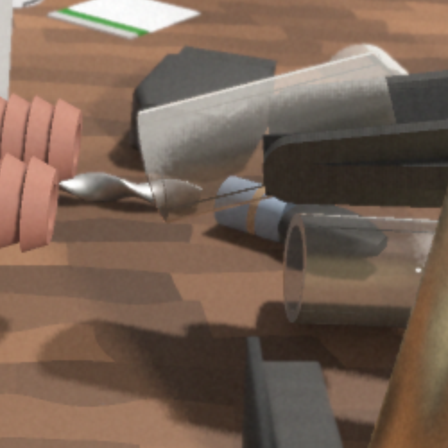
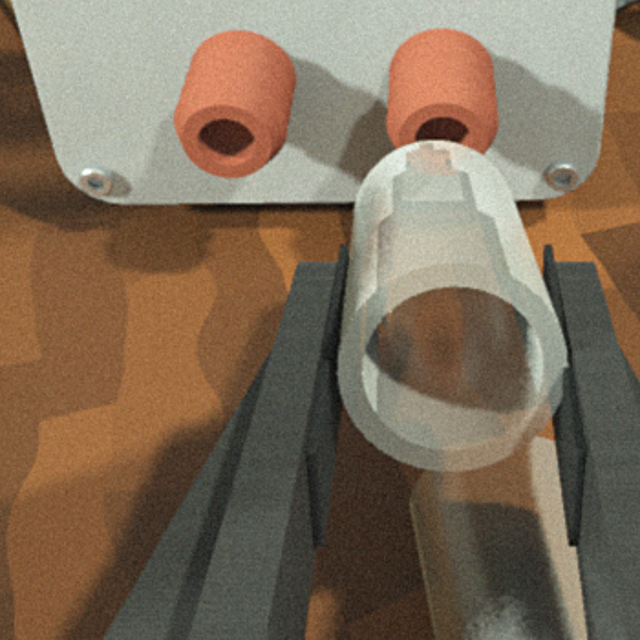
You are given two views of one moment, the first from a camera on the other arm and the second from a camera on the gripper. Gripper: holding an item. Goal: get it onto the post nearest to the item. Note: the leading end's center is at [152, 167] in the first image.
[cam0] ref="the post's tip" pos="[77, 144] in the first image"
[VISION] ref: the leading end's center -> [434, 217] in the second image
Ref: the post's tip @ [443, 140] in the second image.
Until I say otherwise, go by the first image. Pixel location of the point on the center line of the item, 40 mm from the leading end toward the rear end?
[387, 108]
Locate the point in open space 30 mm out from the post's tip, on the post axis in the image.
[253, 165]
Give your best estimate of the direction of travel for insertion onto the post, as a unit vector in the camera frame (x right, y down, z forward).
[-0.99, -0.12, 0.06]
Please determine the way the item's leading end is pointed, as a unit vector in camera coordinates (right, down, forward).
[-0.96, 0.23, 0.18]
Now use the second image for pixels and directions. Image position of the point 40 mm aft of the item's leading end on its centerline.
[452, 366]
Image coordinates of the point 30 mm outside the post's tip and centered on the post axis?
[446, 302]
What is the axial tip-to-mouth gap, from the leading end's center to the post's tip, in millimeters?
13.2 mm
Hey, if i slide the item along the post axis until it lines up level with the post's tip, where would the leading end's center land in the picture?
[433, 153]
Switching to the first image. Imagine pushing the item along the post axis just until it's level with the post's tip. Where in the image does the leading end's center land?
[75, 158]
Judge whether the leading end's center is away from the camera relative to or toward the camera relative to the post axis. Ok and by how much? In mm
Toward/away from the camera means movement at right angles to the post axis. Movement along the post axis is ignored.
toward, 0.4 mm
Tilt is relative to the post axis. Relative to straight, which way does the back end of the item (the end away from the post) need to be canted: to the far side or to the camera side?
Far side
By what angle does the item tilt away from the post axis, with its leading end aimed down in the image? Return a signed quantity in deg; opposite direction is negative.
20.5
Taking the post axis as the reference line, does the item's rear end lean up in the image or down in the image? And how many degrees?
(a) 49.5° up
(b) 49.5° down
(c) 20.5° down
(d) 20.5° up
d
